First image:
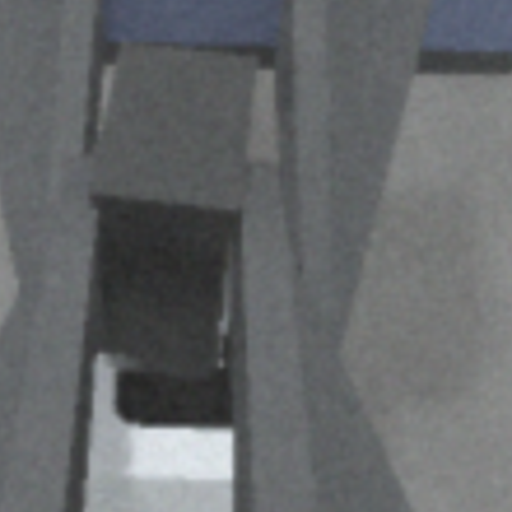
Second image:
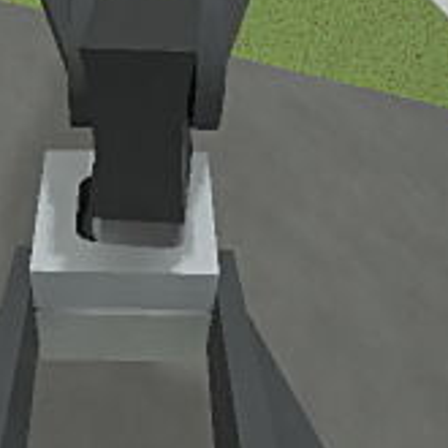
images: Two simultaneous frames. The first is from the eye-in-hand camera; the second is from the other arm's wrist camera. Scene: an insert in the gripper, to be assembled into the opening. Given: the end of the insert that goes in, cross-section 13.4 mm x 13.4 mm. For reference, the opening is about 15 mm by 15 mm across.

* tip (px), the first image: [162, 325]
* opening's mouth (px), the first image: [185, 372]
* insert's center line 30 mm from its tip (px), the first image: [176, 131]
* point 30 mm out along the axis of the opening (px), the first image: [196, 160]
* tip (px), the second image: [142, 219]
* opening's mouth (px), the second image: [125, 207]
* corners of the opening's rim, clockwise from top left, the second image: [79, 174], [172, 176], [174, 242], [74, 241]
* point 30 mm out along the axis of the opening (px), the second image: [128, 29]
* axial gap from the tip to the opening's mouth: 2 mm
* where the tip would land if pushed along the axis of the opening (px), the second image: [141, 229]
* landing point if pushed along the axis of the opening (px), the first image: [162, 338]
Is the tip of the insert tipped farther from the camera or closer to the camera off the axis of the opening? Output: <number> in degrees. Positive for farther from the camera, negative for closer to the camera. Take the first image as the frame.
6
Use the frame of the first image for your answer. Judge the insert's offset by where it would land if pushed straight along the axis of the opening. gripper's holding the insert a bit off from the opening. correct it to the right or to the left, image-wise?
to the right
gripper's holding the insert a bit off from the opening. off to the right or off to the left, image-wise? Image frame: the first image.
to the left
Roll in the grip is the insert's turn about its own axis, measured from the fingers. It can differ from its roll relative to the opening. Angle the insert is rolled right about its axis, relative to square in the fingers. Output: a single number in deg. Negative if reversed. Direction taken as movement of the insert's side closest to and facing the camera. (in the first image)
-6
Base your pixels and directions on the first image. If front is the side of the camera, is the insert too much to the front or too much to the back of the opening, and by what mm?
Too much to the back, 5 mm.
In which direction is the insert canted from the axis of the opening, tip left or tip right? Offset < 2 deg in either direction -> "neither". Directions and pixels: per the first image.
neither
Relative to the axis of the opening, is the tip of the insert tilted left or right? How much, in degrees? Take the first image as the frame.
left, 1 deg
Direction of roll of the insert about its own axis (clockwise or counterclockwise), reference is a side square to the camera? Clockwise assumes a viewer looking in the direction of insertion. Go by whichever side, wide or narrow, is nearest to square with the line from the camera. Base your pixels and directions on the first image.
clockwise
